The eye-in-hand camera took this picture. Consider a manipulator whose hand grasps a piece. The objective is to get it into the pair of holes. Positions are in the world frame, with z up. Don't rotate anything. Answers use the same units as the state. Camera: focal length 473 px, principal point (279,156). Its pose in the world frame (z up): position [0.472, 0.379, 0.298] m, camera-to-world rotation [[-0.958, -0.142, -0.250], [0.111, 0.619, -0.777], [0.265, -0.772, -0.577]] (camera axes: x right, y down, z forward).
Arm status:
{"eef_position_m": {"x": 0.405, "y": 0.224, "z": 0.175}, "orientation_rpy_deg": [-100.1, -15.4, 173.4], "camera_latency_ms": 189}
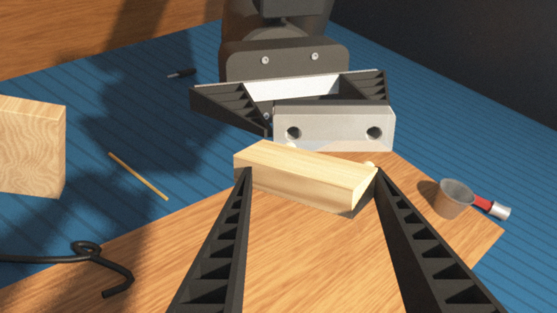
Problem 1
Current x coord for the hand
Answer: 0.405 m
